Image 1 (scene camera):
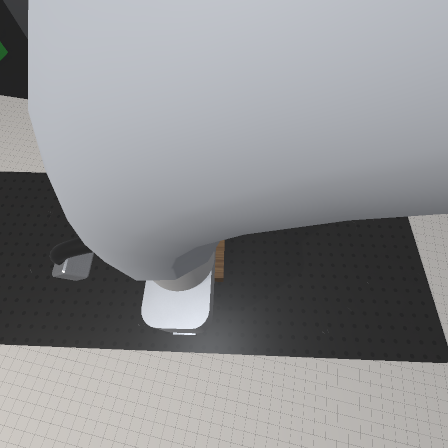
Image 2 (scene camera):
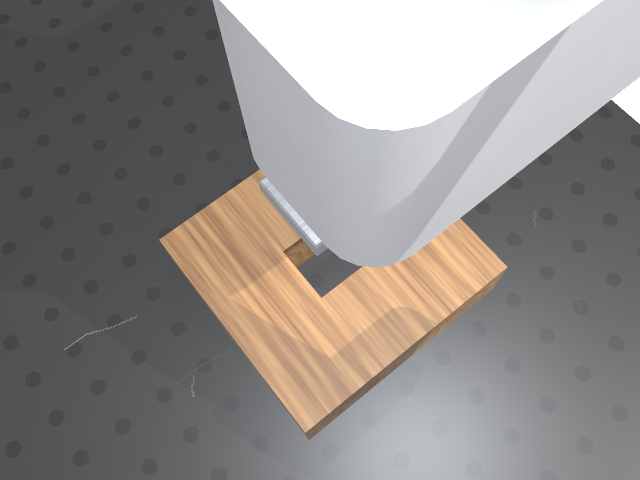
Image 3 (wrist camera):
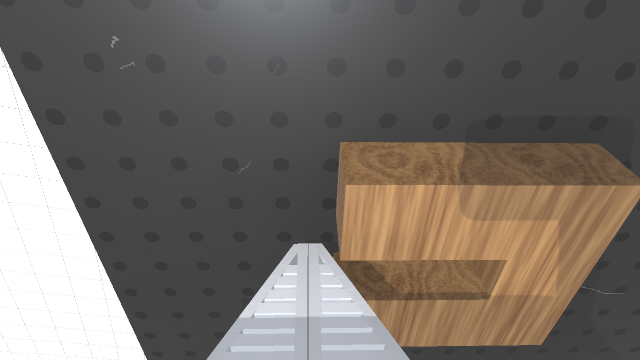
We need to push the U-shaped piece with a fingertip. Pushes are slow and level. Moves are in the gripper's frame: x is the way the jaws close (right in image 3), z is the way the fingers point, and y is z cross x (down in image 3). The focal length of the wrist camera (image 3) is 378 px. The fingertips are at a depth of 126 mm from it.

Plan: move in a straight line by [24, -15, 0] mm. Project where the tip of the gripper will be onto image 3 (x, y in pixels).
[385, 215]

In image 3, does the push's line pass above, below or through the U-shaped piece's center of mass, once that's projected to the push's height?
Above it

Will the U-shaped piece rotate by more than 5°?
Yes

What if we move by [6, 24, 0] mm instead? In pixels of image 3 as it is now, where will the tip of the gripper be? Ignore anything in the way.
[325, 292]

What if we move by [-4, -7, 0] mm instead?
[296, 232]

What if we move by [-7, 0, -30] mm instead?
[283, 330]

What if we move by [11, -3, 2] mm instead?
[340, 239]
